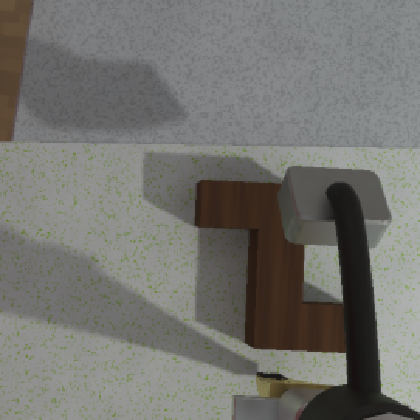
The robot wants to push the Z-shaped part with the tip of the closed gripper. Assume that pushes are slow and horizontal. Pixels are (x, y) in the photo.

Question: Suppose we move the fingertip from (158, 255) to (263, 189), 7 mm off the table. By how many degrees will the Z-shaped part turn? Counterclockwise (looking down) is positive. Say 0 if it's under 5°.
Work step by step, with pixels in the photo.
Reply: In the photo, it goes mostly right.
The center of mass is at (274, 265).
The push's line passes above the center of mass.
Pushing right, above the center of mass, turns it clockwise.
Answer: -33
